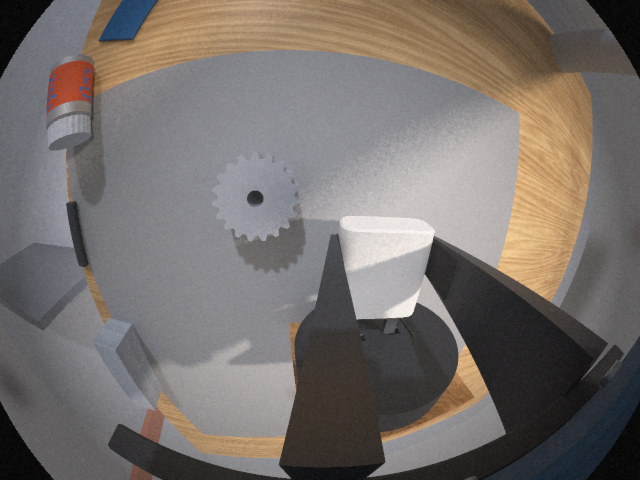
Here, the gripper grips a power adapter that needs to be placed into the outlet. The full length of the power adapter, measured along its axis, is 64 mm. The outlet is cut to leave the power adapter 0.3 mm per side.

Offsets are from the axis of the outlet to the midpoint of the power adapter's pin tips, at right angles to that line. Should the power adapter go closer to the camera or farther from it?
Farther
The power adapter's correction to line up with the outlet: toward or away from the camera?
Away
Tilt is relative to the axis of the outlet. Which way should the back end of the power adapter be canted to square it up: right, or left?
It should be canted left.
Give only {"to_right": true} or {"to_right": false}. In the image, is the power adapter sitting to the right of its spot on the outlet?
{"to_right": false}
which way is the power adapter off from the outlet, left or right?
left
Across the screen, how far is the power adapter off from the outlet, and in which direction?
5 mm to the left
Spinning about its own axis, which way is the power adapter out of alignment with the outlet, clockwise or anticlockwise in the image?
It's out clockwise.
